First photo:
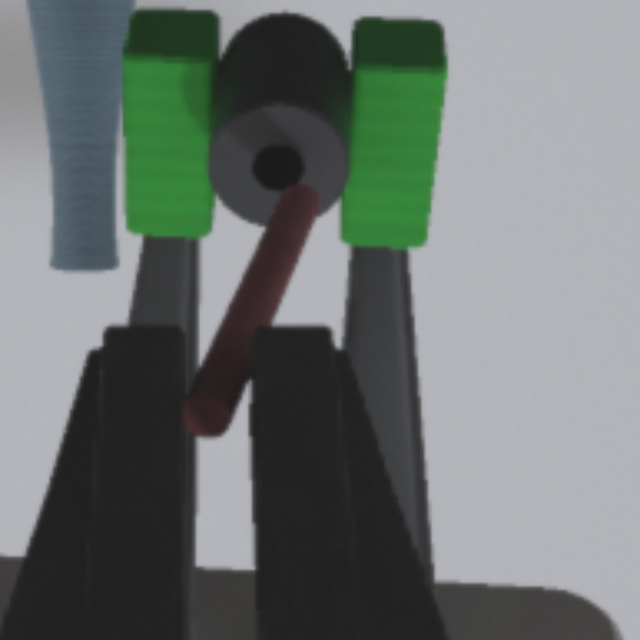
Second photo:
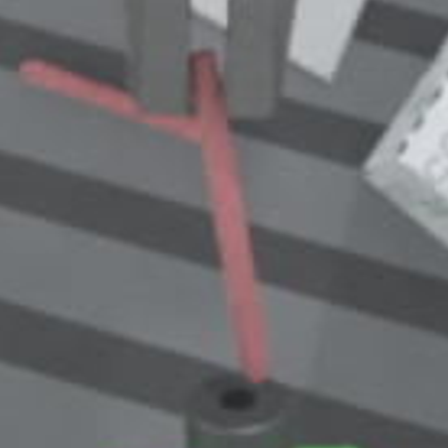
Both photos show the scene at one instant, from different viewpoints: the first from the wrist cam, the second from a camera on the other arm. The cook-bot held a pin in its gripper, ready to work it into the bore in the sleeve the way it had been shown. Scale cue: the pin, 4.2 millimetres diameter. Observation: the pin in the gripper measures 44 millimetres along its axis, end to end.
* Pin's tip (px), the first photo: x=304, y=193
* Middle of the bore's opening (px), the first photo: x=278, y=167
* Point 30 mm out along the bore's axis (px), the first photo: x=268, y=333
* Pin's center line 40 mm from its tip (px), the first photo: x=216, y=392
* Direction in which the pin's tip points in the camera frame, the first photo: [0.23, -0.52, 0.82]
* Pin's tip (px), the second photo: x=257, y=379
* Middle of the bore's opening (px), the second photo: x=237, y=399
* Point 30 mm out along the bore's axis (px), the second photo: x=233, y=174
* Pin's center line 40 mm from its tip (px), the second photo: x=205, y=79
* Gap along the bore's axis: 3 mm
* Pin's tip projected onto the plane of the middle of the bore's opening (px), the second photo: x=258, y=403
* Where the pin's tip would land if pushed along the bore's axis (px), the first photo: x=304, y=178

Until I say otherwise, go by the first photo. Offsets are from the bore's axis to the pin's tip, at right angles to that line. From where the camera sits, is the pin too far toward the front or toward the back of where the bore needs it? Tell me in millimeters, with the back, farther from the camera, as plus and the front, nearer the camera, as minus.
+1 mm

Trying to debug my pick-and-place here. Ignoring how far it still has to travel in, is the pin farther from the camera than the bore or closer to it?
Farther

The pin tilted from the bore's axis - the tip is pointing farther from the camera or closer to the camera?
Farther

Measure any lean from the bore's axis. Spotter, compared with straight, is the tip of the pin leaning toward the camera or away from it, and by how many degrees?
Away from the camera, 5°

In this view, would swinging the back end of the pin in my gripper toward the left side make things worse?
Yes

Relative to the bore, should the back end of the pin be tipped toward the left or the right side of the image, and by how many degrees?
Toward the right side, 10 degrees

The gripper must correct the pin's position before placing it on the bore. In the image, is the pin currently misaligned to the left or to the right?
To the right

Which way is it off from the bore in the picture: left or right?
Right
